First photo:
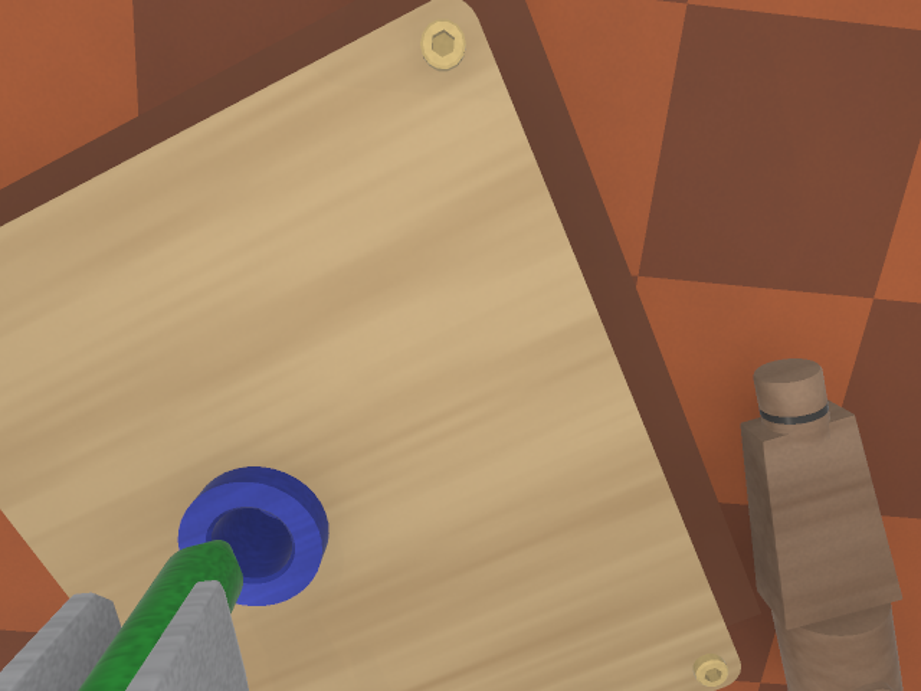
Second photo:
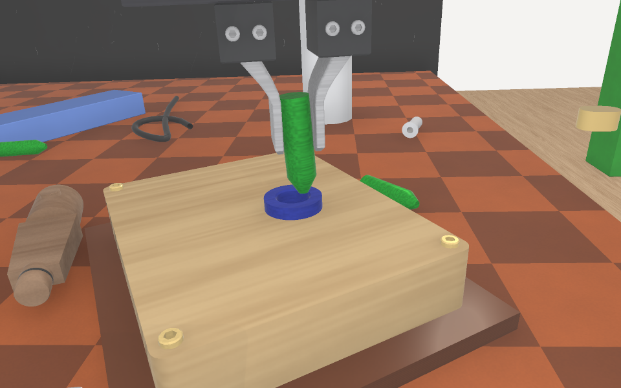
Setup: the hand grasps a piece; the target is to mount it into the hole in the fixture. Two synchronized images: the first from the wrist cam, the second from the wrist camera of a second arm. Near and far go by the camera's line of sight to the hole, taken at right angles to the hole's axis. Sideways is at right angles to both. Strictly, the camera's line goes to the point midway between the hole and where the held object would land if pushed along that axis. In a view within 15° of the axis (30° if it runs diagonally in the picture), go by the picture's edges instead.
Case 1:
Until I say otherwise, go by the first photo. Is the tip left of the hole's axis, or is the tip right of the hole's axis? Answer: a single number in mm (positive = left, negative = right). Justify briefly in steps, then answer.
Tip at (219, 550), hole at (250, 546)
Gap along the axis ≈ 1.6 mm
Pushed straight in, it lands at (223, 544)
Its miss has a component of 24.0 px left
Scale that way ≈ 6.51 px/mm
Offset = 24.0 / 6.51 = 3.7 mm
Final answer: 3.7
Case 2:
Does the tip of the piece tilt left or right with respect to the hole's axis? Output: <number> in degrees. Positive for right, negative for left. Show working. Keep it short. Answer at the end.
Tip at (219, 550)
10 mm back along its center line: (193, 595)
If it were straight, that would be at (189, 596)
The difference has a component of 3.4 px right
At about 7.5 px/mm, that's 3.4 / 7.5 = 0.5 mm
Its back end leans asin(0.5 / 10) = 3° that way, so its tip points left
Final answer: -3
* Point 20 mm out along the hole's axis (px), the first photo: (193, 646)
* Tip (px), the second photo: (303, 191)
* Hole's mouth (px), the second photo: (292, 195)
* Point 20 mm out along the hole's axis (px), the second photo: (290, 145)
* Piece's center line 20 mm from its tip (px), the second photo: (298, 141)
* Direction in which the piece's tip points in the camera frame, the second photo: [0.09, 0.91, 0.41]
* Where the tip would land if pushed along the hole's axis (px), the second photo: (303, 195)
